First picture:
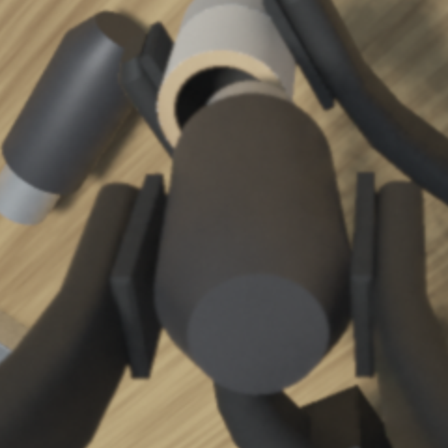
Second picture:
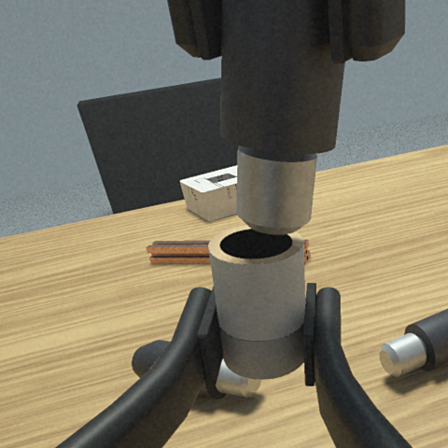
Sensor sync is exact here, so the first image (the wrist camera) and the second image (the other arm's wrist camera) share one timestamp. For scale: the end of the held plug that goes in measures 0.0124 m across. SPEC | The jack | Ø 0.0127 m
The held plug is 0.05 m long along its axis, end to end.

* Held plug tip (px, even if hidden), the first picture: [252, 126]
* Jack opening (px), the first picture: [225, 112]
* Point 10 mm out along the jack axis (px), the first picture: [217, 150]
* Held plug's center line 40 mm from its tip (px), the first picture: [256, 280]
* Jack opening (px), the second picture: [256, 243]
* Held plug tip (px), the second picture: [273, 224]
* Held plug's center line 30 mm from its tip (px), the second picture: [286, 21]
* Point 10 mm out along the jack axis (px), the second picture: [251, 187]
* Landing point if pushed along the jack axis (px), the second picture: [274, 246]
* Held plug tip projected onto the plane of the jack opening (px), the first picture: [254, 111]
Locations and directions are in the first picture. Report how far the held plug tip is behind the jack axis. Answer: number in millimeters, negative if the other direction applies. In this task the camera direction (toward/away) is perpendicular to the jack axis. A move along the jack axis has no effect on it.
-0.9
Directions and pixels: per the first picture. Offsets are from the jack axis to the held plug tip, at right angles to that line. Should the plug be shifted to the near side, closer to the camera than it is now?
No
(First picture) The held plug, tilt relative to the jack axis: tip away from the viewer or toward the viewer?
Away
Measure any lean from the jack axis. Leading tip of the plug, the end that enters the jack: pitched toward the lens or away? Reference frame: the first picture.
Away
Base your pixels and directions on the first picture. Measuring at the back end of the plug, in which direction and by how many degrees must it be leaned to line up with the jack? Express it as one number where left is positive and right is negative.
+3°
